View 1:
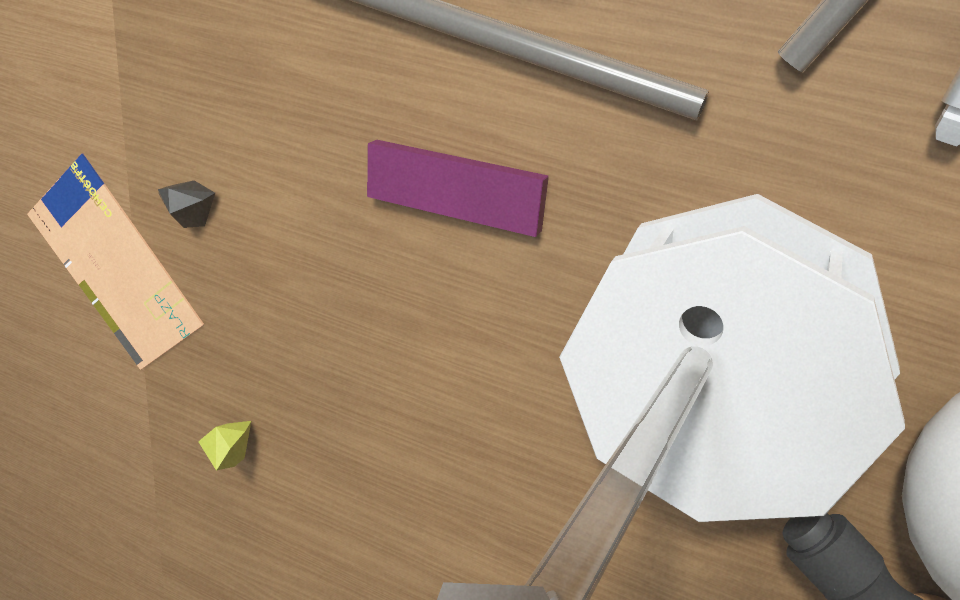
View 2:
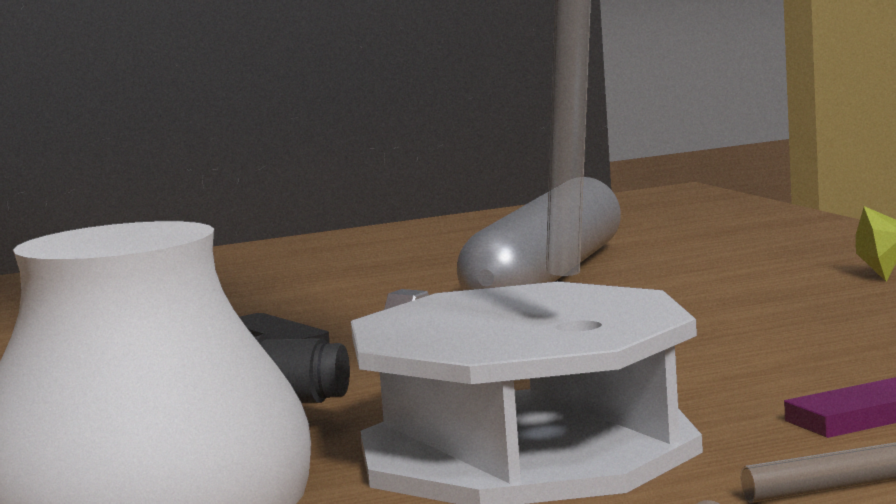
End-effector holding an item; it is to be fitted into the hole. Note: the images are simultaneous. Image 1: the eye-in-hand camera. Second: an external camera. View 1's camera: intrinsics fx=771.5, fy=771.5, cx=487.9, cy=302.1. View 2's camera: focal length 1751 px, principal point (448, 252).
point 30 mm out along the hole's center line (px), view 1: (678, 379)
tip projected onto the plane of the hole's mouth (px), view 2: (566, 324)
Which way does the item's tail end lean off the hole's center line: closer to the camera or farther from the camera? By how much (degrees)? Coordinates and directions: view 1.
7° closer
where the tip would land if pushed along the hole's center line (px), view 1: (704, 339)
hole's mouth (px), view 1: (700, 326)
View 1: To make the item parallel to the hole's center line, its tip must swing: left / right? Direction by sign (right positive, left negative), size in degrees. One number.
-3
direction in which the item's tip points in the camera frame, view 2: [-0.02, 0.96, 0.28]
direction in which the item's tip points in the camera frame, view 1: [0.43, -0.25, 0.87]
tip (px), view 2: (562, 270)
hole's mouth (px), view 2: (578, 326)
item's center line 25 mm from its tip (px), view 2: (566, 172)
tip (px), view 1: (695, 362)
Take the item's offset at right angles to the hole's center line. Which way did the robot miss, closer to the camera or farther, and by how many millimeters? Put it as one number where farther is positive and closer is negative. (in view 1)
+3 mm
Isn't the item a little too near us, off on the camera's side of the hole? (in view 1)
No
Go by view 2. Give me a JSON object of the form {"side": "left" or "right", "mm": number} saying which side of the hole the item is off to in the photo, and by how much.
{"side": "left", "mm": 3}
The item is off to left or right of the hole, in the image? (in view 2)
Left
